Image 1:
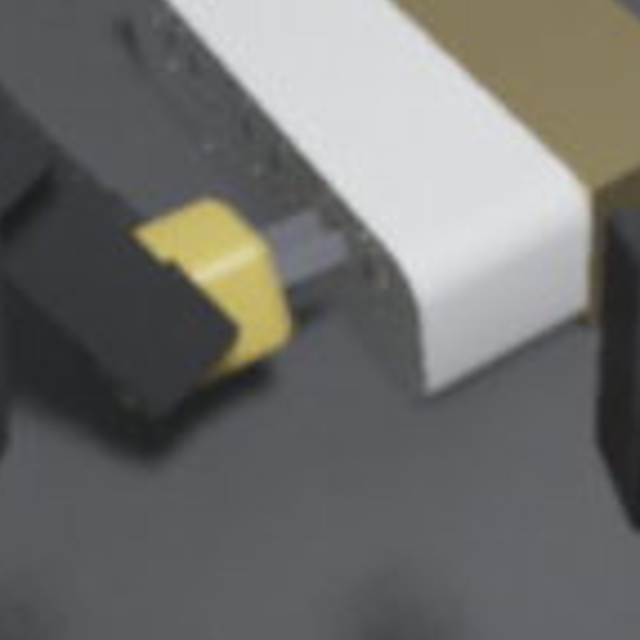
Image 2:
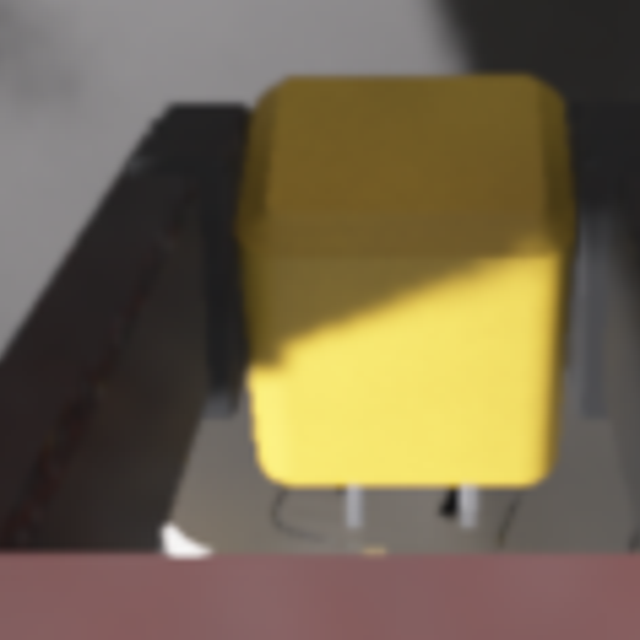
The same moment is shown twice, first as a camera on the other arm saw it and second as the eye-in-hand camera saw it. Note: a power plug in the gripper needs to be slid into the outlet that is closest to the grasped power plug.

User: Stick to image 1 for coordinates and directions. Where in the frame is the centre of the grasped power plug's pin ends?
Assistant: [332, 232]
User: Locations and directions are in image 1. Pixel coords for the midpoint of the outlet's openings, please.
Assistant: [352, 251]
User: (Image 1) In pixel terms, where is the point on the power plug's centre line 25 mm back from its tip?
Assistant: [225, 280]
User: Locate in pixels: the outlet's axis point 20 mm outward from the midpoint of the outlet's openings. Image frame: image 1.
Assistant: [270, 292]
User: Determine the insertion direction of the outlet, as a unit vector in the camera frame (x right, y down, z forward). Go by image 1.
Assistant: [0.86, -0.42, 0.30]
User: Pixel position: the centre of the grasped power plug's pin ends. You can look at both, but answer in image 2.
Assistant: [412, 505]
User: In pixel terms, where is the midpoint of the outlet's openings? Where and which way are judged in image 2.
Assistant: [405, 481]
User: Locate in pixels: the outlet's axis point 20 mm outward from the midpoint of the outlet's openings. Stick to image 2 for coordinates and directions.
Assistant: [393, 364]
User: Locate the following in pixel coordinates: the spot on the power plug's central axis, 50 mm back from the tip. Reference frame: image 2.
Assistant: [407, 176]
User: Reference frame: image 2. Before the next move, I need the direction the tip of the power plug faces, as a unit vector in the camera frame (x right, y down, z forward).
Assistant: [0.00, 0.79, 0.62]
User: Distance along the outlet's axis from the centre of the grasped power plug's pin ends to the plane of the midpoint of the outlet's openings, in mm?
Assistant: 2.7 mm
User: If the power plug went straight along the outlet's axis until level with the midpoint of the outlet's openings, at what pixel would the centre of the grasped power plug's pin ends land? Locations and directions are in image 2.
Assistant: [413, 520]
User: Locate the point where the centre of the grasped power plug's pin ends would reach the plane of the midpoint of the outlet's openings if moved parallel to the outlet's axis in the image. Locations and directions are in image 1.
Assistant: [342, 226]
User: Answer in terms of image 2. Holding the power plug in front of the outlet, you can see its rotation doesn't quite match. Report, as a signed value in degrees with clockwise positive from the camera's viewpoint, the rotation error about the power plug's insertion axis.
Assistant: -19 degrees
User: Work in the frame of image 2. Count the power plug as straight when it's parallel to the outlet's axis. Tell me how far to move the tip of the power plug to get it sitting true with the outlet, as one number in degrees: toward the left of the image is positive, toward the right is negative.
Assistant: -3°
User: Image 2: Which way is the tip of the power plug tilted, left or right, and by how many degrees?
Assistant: Left, 3 degrees
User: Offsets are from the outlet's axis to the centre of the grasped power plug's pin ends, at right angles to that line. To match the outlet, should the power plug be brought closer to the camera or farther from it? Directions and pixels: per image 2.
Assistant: Farther
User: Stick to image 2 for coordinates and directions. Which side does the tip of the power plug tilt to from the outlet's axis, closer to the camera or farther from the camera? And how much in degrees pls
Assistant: Farther, 1°
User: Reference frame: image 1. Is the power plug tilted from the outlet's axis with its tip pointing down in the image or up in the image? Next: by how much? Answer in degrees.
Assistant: Down, 2°
